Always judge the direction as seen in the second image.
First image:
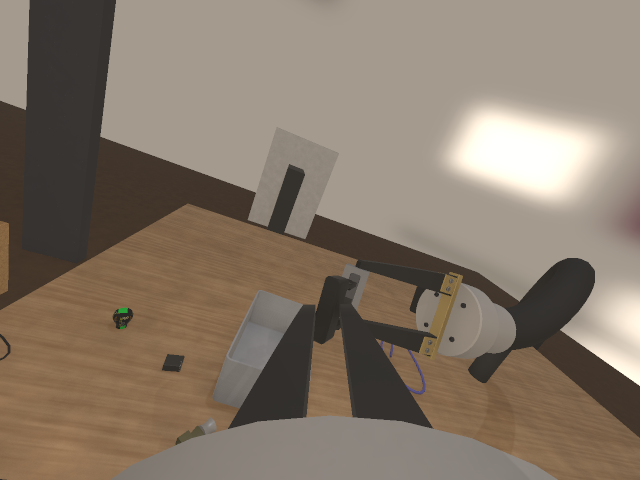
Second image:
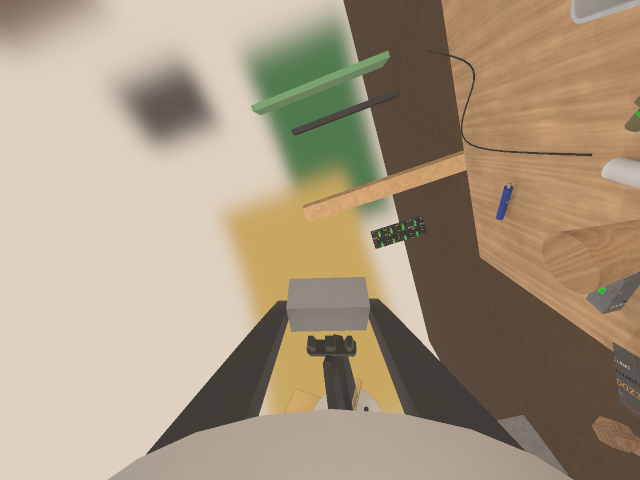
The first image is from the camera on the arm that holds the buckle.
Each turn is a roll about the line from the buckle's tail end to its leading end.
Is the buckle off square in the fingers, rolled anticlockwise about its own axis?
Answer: yes
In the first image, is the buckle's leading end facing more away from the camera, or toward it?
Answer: away
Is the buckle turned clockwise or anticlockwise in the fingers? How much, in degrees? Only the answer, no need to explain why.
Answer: 19° anticlockwise
